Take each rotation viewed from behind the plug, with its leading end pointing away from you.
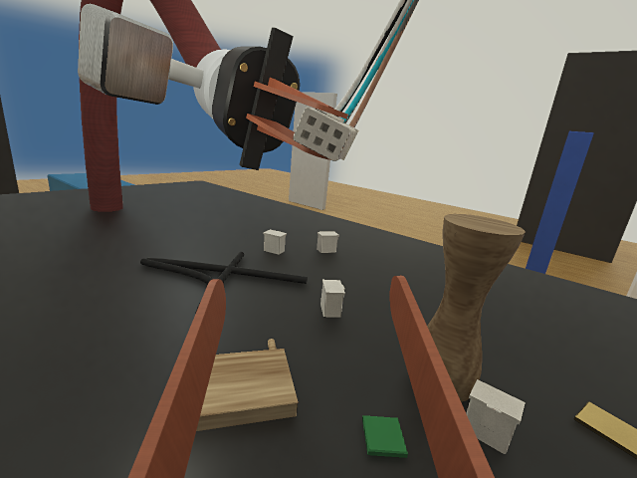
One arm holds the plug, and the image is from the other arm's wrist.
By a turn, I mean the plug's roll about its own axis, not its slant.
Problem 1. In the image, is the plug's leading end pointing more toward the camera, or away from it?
Toward

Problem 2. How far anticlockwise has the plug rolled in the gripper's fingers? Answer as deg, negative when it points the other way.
7
